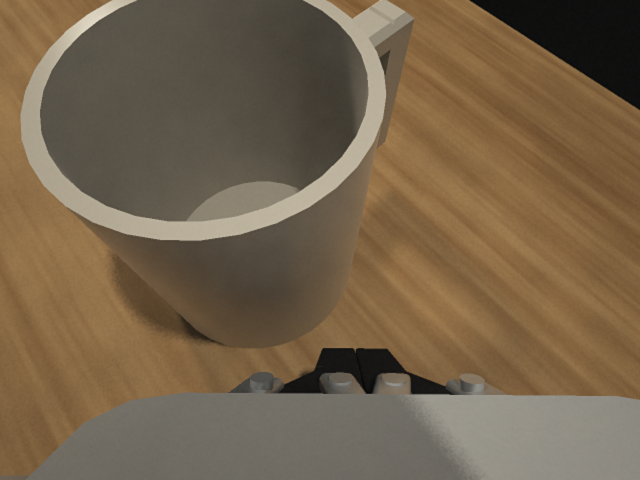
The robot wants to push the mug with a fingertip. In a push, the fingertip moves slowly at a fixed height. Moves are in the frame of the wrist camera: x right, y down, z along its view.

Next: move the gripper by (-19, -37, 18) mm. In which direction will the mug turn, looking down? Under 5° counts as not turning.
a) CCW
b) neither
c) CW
b

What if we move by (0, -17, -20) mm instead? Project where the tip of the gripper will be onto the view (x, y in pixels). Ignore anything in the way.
(362, 340)

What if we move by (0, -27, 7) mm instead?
(352, 276)
